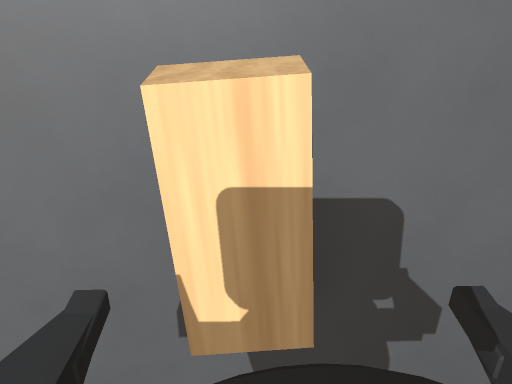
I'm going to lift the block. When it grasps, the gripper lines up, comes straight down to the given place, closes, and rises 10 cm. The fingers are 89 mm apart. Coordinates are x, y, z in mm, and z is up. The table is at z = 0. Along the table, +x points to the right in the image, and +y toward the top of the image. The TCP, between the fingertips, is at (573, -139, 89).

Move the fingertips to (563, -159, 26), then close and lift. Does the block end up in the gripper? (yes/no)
yes

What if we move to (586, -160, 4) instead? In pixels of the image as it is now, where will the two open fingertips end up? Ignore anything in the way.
(195, 209) and (389, 208)
